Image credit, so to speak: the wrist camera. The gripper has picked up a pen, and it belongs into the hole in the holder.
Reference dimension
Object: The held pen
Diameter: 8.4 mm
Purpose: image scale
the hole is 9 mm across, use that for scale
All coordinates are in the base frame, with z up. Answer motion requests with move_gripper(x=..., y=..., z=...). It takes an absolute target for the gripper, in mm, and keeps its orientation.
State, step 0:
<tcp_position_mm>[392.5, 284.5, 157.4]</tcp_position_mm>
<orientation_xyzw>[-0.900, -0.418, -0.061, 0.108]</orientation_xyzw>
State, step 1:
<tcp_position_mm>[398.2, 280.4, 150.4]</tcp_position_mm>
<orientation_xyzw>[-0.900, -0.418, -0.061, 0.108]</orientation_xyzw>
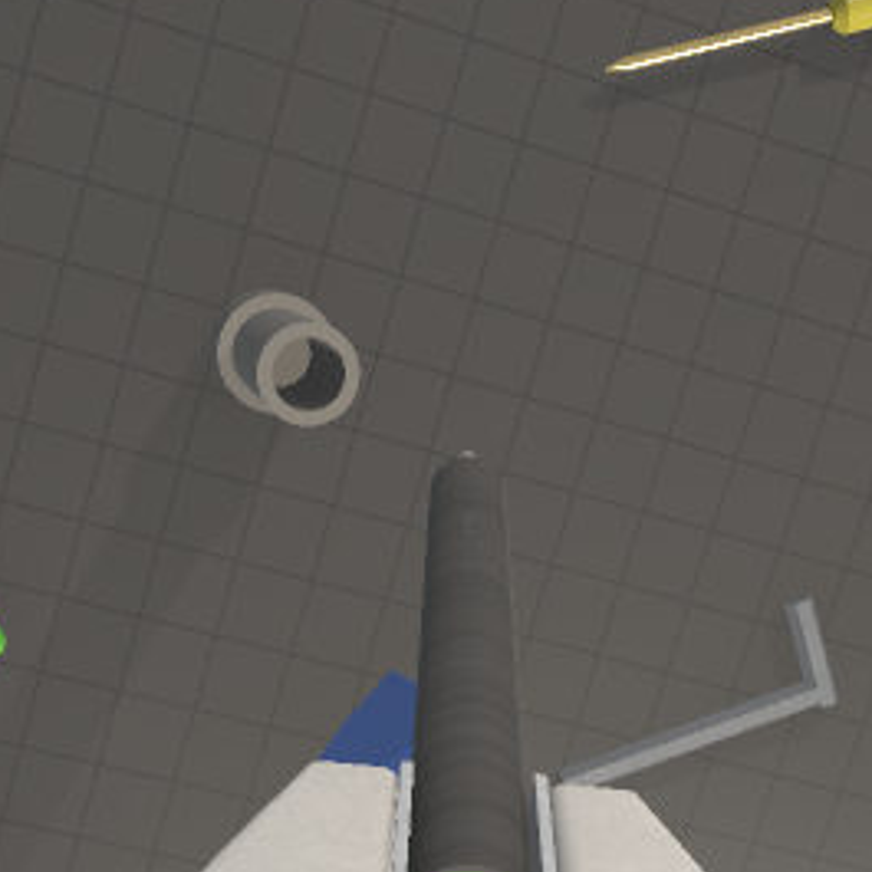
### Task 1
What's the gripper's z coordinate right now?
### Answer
150.4 mm
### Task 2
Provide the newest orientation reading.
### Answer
[-0.900, -0.418, -0.061, 0.108]
